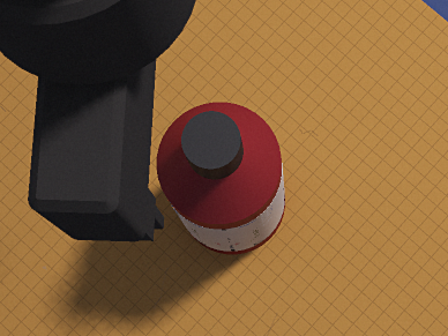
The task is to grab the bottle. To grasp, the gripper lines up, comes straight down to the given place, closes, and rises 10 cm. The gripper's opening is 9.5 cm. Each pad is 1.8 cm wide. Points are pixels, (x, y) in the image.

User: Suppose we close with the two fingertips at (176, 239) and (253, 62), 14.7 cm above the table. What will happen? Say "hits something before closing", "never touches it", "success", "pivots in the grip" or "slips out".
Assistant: success
